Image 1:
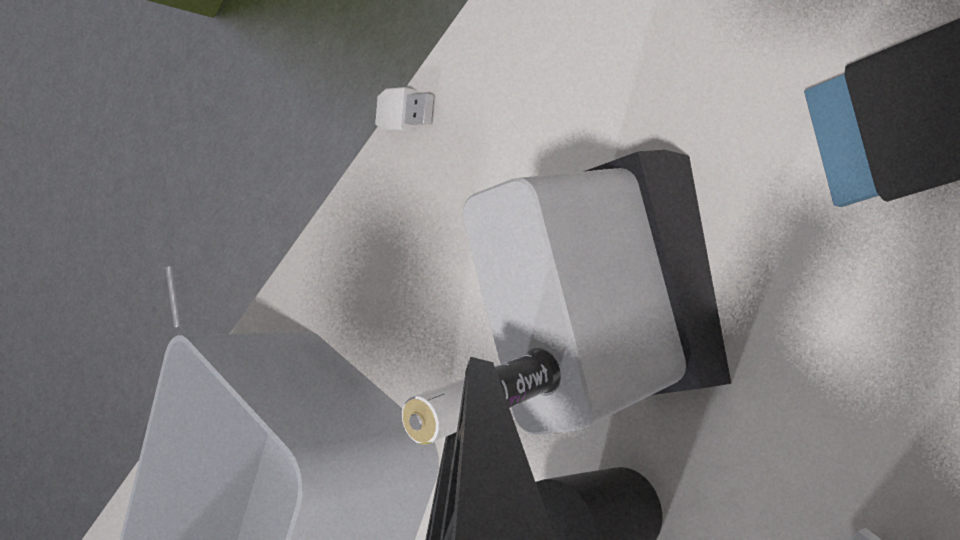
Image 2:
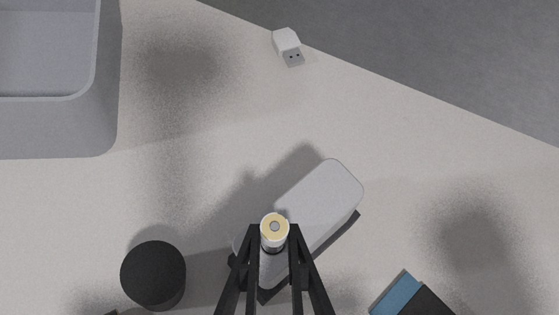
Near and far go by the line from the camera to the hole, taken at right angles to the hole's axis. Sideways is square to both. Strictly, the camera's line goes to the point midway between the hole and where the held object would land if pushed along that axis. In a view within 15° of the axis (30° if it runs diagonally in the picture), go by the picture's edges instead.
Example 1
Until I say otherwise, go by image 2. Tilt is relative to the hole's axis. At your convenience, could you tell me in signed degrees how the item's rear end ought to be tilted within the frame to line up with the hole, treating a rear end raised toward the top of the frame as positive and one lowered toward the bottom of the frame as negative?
+2°
